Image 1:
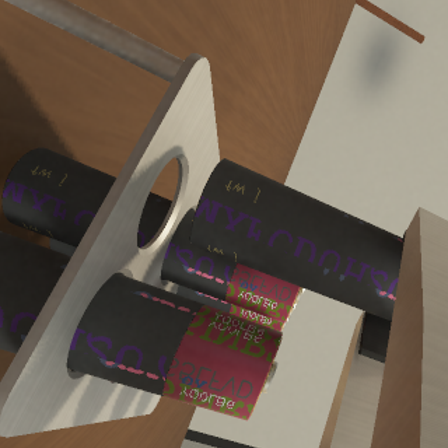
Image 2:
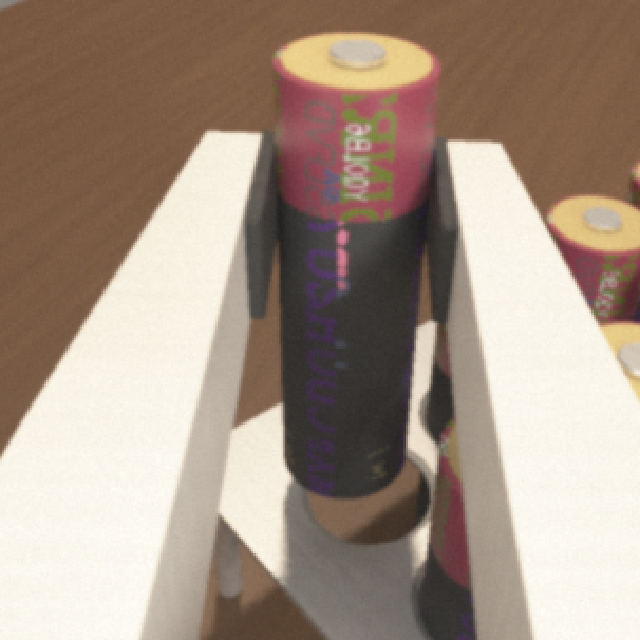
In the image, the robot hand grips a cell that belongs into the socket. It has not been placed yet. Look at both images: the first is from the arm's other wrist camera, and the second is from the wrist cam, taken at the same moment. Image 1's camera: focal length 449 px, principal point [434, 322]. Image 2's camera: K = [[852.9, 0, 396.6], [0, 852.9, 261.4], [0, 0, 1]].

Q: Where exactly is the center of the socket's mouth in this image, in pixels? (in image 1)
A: [164, 205]

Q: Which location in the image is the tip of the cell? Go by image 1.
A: [208, 202]

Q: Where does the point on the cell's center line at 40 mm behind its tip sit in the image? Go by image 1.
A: [372, 270]

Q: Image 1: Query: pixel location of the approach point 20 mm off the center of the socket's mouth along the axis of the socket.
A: [254, 243]

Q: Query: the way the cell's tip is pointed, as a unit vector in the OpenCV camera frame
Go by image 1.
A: [-0.88, -0.34, -0.33]

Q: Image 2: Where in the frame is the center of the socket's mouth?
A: [370, 489]

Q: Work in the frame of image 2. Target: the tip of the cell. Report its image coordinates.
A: [345, 452]

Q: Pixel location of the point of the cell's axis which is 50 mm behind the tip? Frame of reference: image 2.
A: [352, 198]

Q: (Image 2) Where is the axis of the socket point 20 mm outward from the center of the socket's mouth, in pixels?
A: [374, 407]

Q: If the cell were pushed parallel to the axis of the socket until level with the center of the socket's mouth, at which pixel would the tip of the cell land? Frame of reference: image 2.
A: [344, 483]

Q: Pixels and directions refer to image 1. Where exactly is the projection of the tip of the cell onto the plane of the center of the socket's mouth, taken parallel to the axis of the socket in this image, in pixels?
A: [170, 186]

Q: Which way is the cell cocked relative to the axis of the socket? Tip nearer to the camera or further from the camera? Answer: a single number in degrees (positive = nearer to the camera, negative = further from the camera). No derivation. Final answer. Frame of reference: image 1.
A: 1

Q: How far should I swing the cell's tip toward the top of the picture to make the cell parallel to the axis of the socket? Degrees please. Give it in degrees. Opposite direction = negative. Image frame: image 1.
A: 1

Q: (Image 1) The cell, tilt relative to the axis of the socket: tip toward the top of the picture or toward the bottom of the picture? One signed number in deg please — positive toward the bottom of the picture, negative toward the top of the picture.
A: 1

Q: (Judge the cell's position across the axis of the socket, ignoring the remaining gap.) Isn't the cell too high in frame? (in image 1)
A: Yes

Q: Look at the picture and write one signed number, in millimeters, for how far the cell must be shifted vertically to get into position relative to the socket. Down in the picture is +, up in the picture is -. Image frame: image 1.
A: +4.5 mm

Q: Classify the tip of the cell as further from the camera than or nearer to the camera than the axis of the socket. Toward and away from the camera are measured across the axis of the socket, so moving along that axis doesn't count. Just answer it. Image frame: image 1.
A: Nearer

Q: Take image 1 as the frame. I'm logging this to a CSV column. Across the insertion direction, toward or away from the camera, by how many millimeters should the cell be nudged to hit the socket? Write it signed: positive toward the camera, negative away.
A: -1.4
